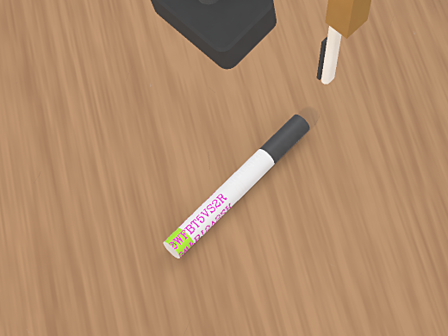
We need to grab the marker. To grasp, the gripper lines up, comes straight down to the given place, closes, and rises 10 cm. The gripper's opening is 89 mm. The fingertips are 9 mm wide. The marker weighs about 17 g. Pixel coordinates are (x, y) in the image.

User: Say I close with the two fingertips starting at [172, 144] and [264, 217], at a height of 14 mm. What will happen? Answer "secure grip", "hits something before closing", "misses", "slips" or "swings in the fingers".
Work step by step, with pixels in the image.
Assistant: Way in: clear.
The fingers overlap it by 2 mm from their tips.
They meet a corner or a slope.
That's too steep for friction to hold.
Answer: slips
